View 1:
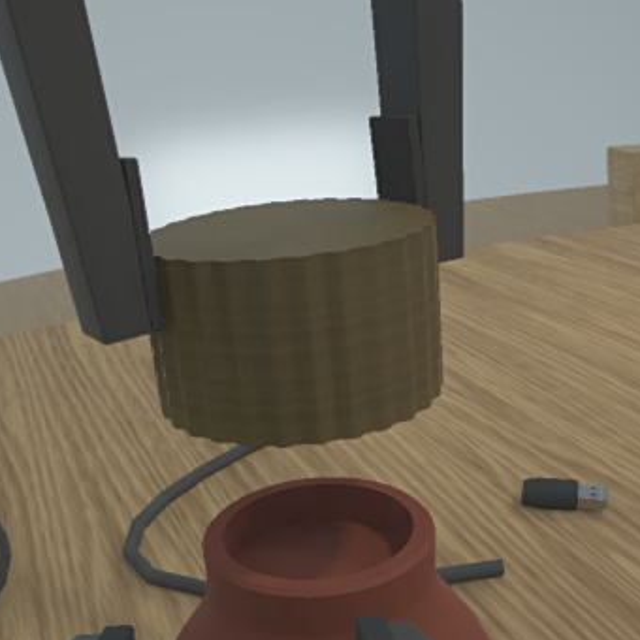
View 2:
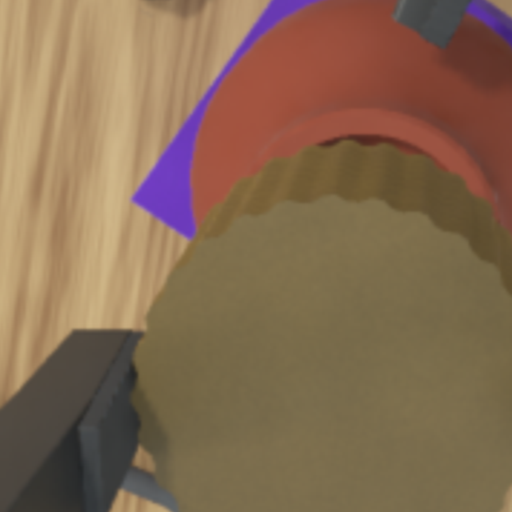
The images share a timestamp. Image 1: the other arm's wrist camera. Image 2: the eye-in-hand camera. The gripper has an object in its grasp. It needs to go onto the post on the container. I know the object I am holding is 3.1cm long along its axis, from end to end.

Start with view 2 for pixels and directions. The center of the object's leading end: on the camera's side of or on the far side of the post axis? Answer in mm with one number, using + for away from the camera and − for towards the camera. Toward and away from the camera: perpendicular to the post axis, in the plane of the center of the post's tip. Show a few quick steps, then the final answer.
View 2: leading end at (353, 311), post at (365, 242)
View 1: leading end at (301, 387), post at (317, 527)
Let g be the gap along the axis, d the offset away from view 2's camera, and s the offset to the right in view 2
s ≈ 0.3 mm
In view 2 it looks 10.5 mm out along the axis: 0.3 g + 0.95 d = 10.5
In view 1 it looks 26.3 mm out along the axis: 0.87 g + 0.47 d - 0.15 s = 26.3
Solving: g = 29.3 mm, d = 1.8 mm
So: 1.8
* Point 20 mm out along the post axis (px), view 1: (309, 436)
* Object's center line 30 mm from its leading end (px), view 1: (285, 231)
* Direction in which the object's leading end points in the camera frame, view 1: [0.12, 0.89, 0.45]
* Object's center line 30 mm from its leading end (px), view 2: (338, 390)
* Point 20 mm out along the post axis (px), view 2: (358, 279)
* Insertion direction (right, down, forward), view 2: [0.00, -0.16, 0.99]
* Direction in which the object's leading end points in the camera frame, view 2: [0.00, -0.16, 0.99]
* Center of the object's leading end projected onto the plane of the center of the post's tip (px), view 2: (365, 252)
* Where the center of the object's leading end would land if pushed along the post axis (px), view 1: (313, 523)
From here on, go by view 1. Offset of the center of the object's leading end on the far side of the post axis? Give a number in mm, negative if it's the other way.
1.7
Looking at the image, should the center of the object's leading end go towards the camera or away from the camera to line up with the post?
Towards
